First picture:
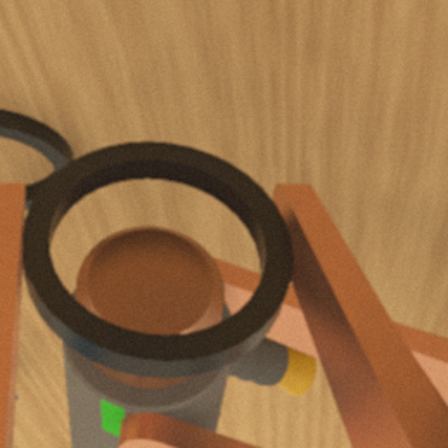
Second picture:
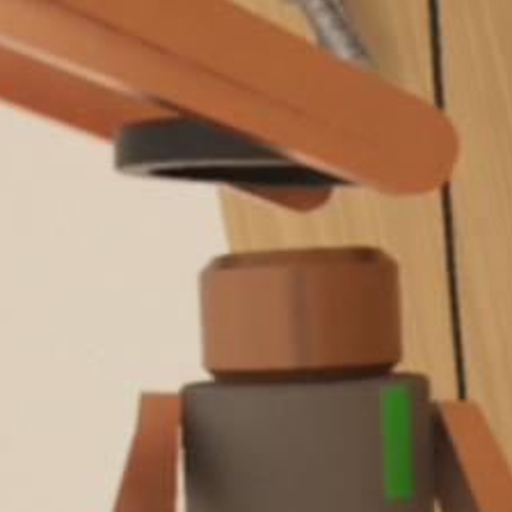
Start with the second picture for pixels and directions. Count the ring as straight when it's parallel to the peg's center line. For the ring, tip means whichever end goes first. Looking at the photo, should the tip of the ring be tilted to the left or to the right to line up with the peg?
To the right.
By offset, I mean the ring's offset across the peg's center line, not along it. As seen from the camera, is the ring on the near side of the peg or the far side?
near
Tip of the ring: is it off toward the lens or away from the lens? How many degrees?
Away from the lens, 2°
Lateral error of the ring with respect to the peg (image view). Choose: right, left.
Left
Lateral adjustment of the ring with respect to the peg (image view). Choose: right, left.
Right
